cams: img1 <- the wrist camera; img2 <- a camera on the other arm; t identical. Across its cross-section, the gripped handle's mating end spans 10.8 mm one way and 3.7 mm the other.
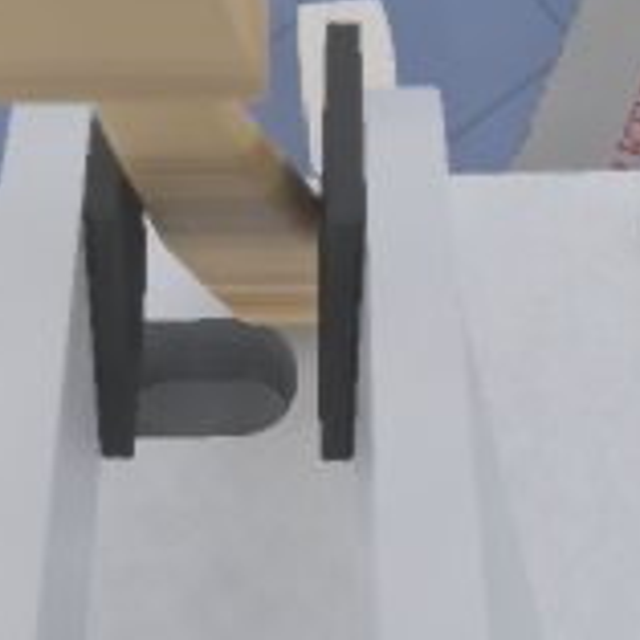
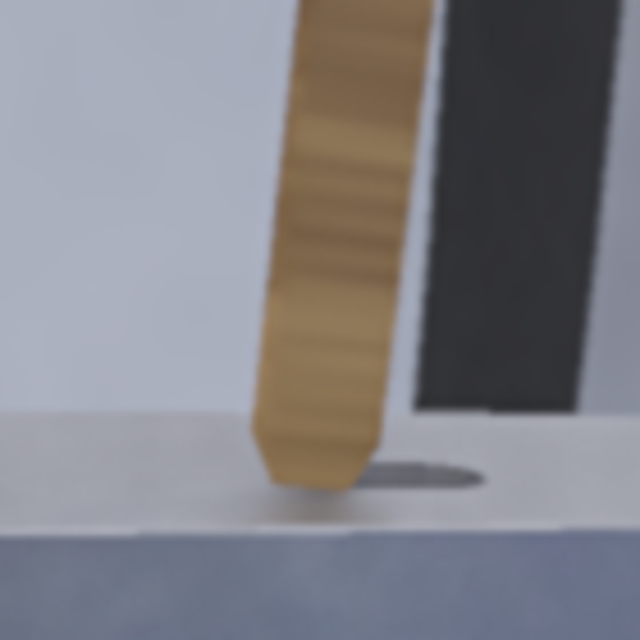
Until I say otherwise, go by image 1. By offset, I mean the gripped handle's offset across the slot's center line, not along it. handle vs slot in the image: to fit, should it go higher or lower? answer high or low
low
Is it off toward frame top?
Yes
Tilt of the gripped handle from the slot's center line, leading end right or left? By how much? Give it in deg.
4.7 degrees right
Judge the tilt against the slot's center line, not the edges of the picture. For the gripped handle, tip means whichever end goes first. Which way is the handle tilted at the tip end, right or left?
Right
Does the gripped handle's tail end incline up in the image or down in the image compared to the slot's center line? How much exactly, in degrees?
4.4 degrees down
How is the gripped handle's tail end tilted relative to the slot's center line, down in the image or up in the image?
Down
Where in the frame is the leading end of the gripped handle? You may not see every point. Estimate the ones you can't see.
(299, 305)
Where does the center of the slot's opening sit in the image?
(194, 377)
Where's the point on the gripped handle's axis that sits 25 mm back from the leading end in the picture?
(274, 269)
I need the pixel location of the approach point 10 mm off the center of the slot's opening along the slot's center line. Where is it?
(190, 358)
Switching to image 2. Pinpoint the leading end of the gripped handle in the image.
(310, 486)
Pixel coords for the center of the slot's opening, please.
(390, 475)
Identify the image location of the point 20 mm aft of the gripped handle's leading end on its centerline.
(339, 234)
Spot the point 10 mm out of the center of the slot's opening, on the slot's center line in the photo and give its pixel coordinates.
(398, 357)
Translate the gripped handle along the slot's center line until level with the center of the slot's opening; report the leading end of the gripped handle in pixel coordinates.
(310, 492)
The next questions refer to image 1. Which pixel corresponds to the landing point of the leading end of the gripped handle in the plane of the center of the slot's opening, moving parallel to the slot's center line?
(299, 306)
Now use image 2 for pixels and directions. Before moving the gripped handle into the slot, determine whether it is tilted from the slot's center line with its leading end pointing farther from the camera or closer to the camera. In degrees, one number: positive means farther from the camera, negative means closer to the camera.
-5.5
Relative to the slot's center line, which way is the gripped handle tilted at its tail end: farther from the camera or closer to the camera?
Farther
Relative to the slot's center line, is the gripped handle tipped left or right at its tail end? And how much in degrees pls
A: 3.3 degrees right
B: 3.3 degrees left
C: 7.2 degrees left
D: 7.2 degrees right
A
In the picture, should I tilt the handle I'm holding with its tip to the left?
No
